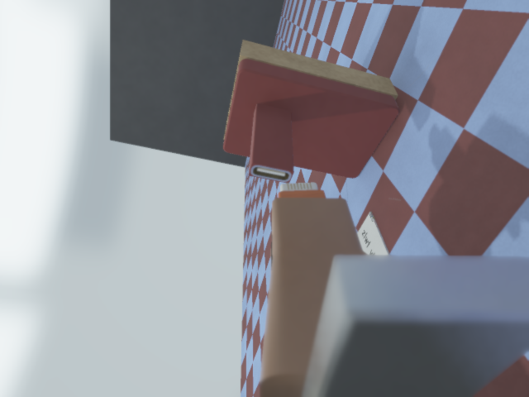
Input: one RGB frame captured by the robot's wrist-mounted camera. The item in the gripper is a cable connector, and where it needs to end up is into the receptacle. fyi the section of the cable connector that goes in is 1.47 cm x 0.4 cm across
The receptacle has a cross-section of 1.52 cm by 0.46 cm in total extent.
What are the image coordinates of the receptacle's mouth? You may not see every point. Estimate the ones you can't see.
(271, 173)
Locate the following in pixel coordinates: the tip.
(298, 186)
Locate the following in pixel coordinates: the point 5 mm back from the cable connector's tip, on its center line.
(300, 194)
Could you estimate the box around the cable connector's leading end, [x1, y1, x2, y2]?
[280, 182, 316, 190]
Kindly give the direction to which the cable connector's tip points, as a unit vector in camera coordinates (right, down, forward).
[-0.05, -0.68, 0.73]
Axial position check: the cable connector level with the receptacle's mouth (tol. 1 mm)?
No
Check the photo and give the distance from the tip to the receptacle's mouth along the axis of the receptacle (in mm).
6.5
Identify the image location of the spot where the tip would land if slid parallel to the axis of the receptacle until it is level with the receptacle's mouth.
(297, 175)
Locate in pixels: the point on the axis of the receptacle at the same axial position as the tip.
(270, 184)
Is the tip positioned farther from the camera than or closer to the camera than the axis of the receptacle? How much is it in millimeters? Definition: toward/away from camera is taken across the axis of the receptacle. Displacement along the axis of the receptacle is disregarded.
1.2 mm farther
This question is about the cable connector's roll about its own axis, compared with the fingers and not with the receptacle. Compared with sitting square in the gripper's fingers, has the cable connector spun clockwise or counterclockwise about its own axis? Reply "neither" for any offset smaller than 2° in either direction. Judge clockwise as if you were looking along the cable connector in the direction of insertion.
neither
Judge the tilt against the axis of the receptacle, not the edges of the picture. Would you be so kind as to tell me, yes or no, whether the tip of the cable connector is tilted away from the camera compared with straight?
Yes
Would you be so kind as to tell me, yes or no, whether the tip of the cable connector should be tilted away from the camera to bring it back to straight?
No
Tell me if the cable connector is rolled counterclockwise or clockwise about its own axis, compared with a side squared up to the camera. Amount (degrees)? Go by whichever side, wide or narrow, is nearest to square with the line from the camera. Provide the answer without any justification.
12.7° clockwise
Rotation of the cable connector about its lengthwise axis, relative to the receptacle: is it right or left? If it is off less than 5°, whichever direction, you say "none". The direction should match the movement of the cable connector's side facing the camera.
Left
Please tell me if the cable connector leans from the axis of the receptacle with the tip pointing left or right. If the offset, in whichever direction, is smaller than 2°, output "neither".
Left
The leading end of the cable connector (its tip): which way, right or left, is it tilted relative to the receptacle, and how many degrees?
Left, 5.0°
